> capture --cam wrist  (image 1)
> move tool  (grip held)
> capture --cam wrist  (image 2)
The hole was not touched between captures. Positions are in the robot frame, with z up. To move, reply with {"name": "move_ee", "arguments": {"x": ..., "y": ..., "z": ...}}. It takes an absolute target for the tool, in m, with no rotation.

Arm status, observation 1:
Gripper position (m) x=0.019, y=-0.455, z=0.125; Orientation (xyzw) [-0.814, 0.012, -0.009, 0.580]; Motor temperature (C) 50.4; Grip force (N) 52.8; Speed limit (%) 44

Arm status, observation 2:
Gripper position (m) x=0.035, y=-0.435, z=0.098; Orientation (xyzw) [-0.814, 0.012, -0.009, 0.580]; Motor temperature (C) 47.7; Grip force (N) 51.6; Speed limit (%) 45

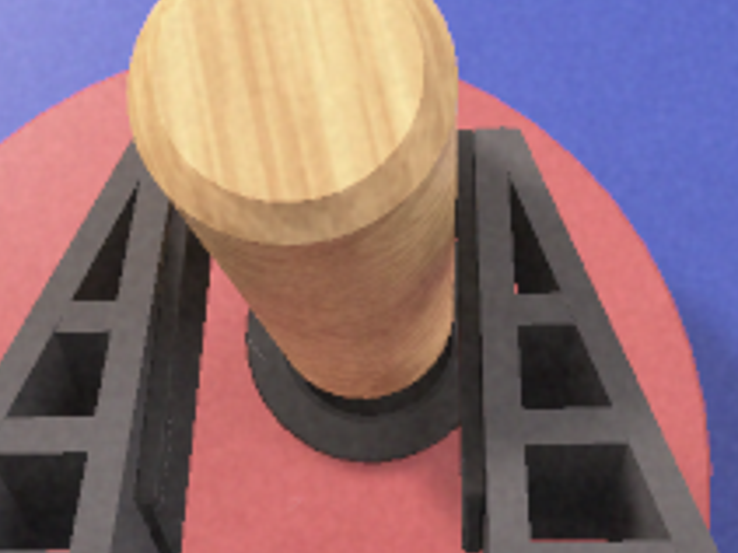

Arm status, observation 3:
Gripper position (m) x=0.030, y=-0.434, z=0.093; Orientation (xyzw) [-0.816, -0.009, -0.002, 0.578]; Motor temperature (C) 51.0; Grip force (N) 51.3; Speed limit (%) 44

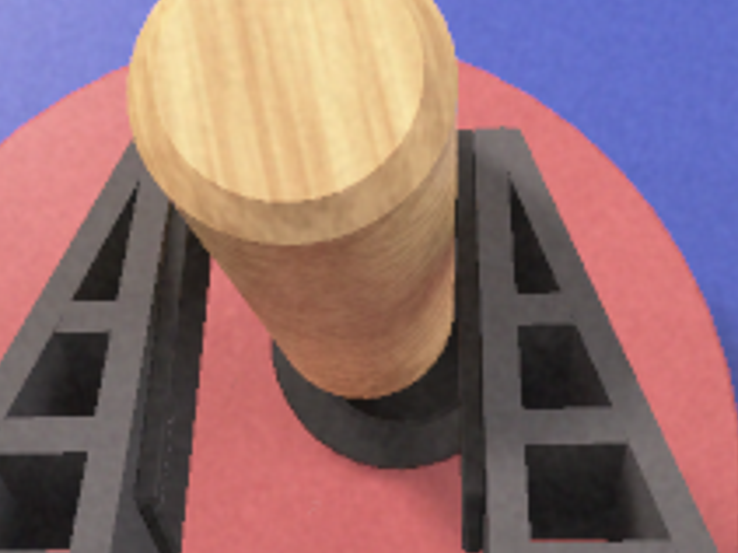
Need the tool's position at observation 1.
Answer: x=0.019, y=-0.455, z=0.125

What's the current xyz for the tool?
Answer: x=0.030, y=-0.434, z=0.093

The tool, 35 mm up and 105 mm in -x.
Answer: {"name": "move_ee", "arguments": {"x": -0.075, "y": -0.434, "z": 0.128}}
